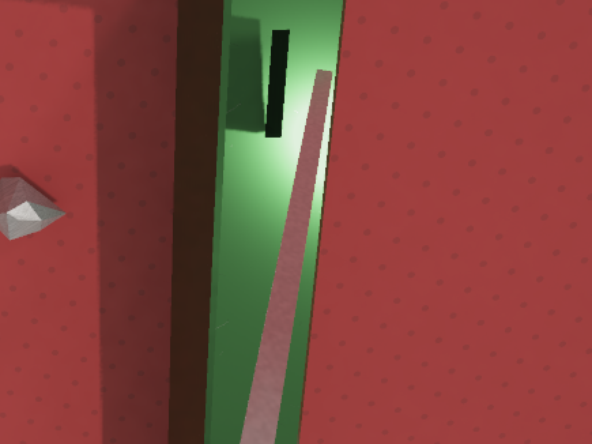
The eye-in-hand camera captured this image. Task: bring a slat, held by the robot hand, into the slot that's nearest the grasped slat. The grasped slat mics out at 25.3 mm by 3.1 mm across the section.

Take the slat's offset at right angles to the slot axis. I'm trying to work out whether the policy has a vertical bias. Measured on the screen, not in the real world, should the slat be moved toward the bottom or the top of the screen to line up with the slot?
Top
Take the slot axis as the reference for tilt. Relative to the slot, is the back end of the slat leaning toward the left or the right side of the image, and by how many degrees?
Toward the left side, 25.1 degrees
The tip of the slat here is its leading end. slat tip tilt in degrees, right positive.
25.1
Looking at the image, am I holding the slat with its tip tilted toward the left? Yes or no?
No
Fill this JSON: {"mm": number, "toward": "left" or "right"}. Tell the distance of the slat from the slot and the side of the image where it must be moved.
{"mm": 3, "toward": "left"}
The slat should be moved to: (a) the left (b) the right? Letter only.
a
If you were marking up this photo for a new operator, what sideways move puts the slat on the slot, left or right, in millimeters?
Left, 3 mm
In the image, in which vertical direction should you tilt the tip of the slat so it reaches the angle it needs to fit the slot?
Down
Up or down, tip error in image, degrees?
Up 13.4°
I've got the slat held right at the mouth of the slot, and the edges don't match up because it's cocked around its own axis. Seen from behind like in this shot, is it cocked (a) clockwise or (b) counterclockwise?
a
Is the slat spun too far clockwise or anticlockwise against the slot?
clockwise
